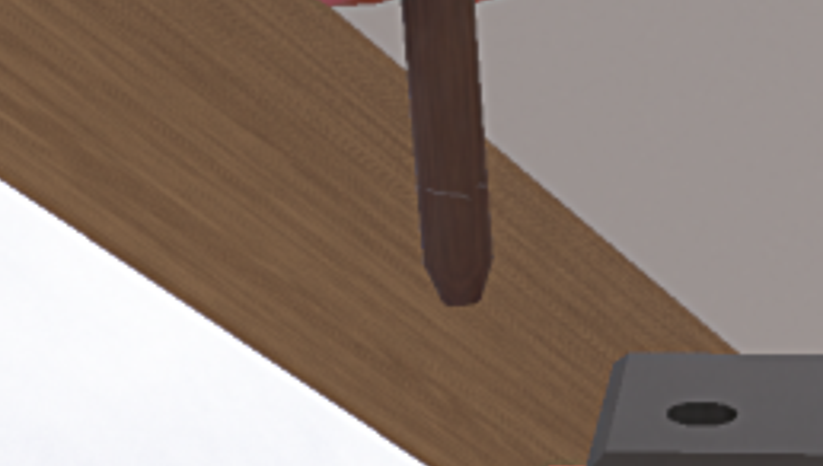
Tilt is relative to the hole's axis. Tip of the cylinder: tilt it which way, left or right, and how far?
3° to the left

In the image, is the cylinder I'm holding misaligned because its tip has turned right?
Yes

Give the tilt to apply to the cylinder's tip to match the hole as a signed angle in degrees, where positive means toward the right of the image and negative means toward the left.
-3°

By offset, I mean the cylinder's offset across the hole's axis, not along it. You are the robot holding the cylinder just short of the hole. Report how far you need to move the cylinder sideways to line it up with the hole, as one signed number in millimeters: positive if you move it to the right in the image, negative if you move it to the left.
+22.7 mm

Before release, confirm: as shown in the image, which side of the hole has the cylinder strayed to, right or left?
Left

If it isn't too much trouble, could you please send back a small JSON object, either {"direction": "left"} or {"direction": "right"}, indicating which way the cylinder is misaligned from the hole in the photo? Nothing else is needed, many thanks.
{"direction": "left"}

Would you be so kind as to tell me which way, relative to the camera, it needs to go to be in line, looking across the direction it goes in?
Toward the camera

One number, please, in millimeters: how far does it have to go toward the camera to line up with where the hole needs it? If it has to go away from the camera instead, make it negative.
+5.9 mm
